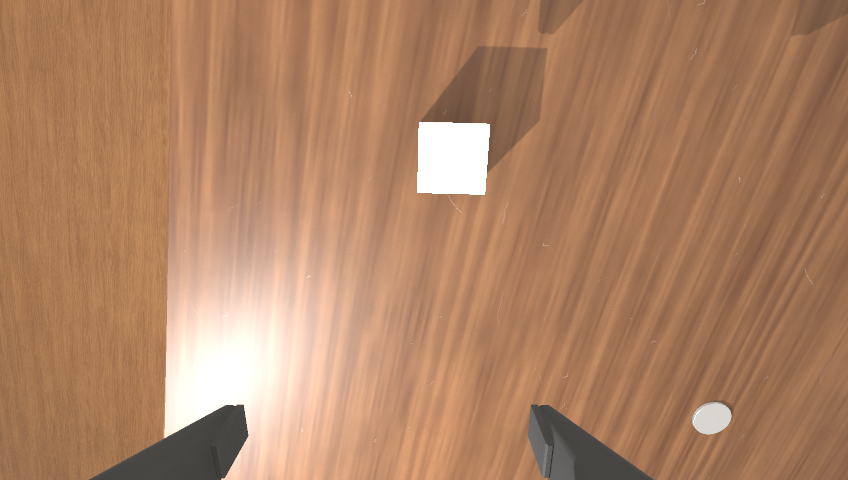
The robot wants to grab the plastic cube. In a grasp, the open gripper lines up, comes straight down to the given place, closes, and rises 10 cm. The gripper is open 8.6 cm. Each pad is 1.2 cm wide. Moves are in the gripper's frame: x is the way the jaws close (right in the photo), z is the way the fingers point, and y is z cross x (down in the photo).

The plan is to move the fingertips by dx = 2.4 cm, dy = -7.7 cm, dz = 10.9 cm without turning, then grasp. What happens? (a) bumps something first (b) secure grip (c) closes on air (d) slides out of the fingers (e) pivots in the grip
b

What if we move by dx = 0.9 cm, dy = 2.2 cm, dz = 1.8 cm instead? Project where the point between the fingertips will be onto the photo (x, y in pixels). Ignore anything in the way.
[417, 432]

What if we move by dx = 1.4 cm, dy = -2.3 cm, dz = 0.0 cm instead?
[433, 353]

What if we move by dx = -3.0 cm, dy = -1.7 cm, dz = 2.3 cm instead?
[305, 333]

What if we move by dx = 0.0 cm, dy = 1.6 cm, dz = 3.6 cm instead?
[396, 385]

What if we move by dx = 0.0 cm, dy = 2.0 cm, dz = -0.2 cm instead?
[388, 476]

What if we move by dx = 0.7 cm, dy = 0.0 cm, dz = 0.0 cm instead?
[411, 419]
